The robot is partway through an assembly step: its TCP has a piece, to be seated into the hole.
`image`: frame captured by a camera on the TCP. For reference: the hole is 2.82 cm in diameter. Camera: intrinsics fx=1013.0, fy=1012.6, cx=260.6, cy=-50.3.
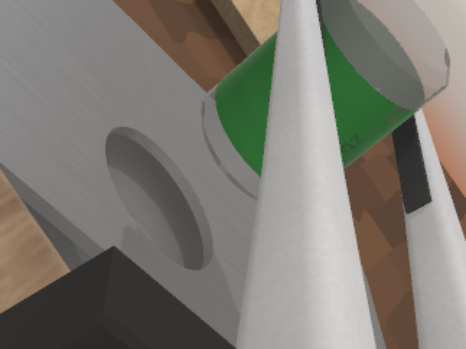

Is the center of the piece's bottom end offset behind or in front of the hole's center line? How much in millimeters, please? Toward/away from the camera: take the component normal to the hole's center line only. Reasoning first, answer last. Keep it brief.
Leading end at (246, 153), hole at (160, 196)
Gap along the axis ≈ 18.4 mm
Pushed straight in, it lands at (160, 214)
Its miss has a component of 10.6 px toward the viewer
Scale that way ≈ 2.44 px/mm
Offset = 10.6 / 2.44 = 4.3 mm
Answer: in front, 4.3 mm

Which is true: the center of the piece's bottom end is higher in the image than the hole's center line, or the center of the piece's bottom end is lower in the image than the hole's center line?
lower

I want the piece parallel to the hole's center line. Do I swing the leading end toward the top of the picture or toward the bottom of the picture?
up

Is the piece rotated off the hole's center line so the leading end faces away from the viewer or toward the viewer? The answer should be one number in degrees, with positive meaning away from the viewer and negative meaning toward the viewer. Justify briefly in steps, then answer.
If it were straight, the piece would be seen about 72° from end-on
It's seen about 61° from end-on
Its rear end leans 72 - 61 = 11° toward the viewer, so its leading end points away from the viewer
Answer: 11

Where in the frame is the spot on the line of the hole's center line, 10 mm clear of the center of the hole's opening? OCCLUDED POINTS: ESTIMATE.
(206, 163)
